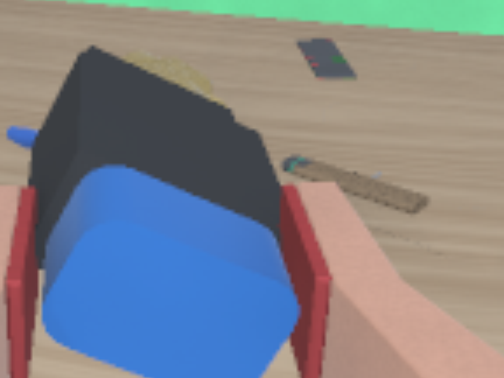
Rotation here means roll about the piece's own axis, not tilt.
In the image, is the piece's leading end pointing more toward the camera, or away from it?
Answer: Away
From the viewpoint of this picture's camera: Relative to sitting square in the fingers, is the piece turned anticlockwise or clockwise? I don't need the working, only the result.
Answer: Clockwise
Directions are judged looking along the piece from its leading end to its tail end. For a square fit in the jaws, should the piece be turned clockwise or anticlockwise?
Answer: Clockwise
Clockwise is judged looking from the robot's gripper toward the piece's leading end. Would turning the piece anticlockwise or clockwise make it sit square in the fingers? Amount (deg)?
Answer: 26° anticlockwise
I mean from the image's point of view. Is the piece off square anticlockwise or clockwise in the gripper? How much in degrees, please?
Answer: 26° clockwise
